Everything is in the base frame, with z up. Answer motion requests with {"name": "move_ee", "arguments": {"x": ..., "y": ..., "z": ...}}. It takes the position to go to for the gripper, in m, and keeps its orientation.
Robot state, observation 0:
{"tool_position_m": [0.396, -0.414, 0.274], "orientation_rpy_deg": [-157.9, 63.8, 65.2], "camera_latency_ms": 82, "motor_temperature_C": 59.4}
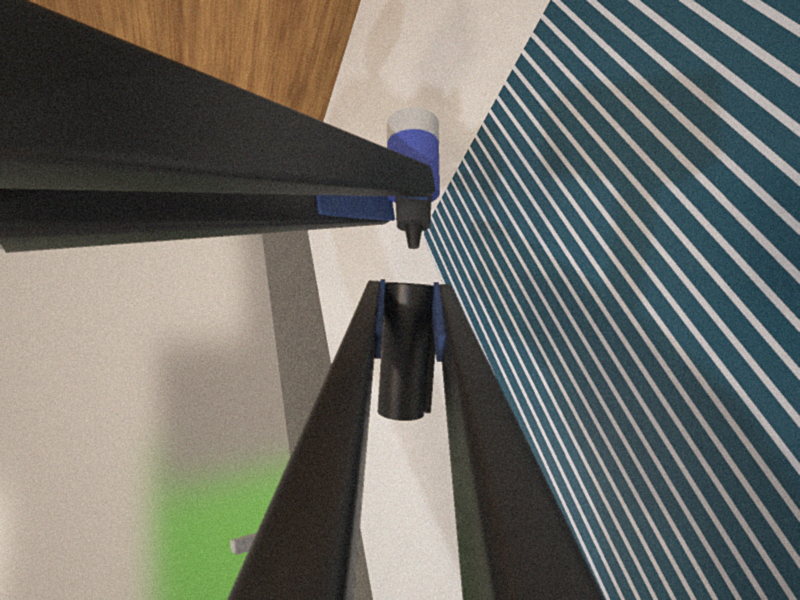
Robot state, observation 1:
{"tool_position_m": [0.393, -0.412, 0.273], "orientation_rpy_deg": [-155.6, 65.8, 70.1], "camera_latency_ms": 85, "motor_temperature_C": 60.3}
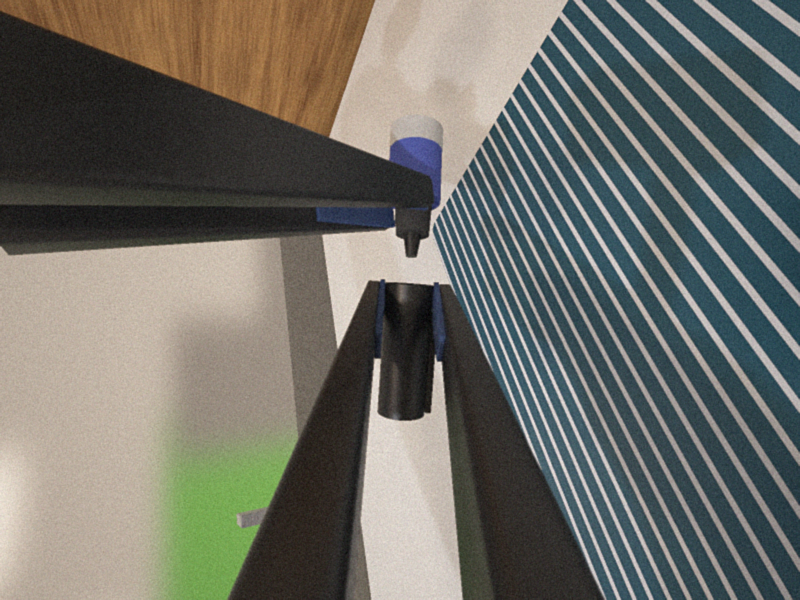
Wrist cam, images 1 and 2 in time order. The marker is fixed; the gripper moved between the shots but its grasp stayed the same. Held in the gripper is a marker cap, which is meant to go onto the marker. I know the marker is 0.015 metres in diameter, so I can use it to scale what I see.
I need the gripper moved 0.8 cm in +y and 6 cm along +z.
{"name": "move_ee", "arguments": {"x": 0.393, "y": -0.404, "z": 0.333}}

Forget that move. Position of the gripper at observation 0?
[0.396, -0.414, 0.274]
